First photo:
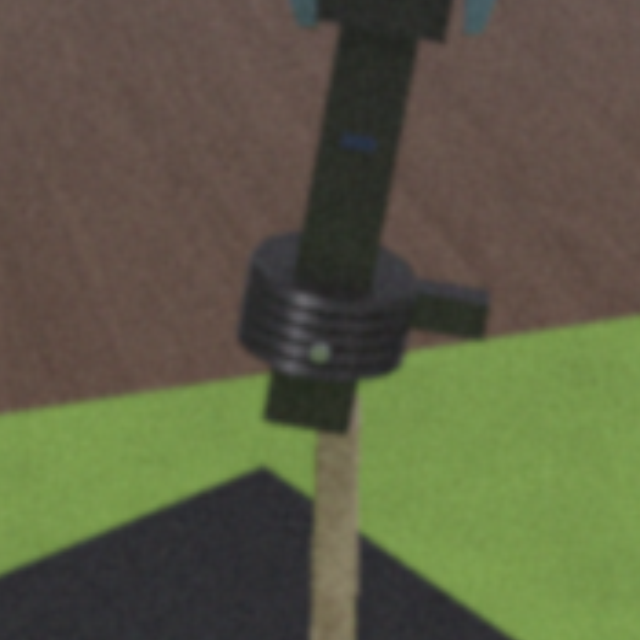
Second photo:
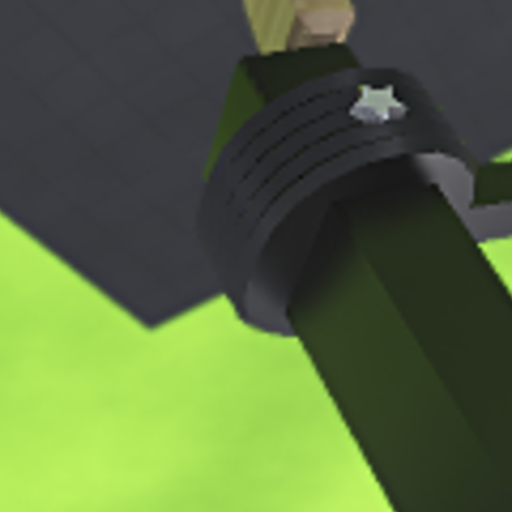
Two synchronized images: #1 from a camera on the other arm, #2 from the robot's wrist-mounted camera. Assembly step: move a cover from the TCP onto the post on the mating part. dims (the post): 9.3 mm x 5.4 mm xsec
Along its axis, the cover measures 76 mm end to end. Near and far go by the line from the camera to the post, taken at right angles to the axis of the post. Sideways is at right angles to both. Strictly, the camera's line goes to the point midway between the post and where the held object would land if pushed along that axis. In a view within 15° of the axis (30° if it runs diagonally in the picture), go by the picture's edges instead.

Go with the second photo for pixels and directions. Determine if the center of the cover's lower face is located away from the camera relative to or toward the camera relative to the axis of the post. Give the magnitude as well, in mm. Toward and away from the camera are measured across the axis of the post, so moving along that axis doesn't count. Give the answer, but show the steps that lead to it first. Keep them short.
The second photo: leading end at (271, 111), post at (315, 61)
The first photo: leading end at (309, 404), post at (339, 403)
Let g be the gap along the axis, d the offset away from the second photo's camera, and s the offset to the right in the second photo
s ≈ -5.0 mm
In the second photo it looks 2.6 mm out along the axis: 0.75 g + 0.67 d + 0.02 s = 2.6
In the first photo it looks -0.1 mm out along the axis: 0.87 g - 0.44 d + 0.22 s = -0.1
Solving: g = 2.0 mm, d = 1.8 mm
=> 1.8 mm away
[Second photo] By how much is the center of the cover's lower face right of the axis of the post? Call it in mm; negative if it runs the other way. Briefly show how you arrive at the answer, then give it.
Leading end at (271, 111), post at (315, 61)
Gap along the axis ≈ 2.0 mm
Pushed straight on, it lands at (265, 95)
Its miss has a component of 57.7 px left
Scale that way ≈ 11.61 px/mm
Offset = 57.7 / 11.61 = 5.0 mm
=> -5.0
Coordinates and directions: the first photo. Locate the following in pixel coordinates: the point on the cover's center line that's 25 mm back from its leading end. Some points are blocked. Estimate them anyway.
(344, 214)
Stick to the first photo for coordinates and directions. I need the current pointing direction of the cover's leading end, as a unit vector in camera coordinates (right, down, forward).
[-0.20, 0.96, 0.22]
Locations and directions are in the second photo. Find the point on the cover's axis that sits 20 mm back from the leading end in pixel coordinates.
(365, 265)
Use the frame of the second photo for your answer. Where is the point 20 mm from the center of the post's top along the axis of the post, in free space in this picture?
(375, 230)
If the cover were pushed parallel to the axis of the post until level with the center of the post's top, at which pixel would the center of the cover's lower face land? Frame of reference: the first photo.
(308, 419)
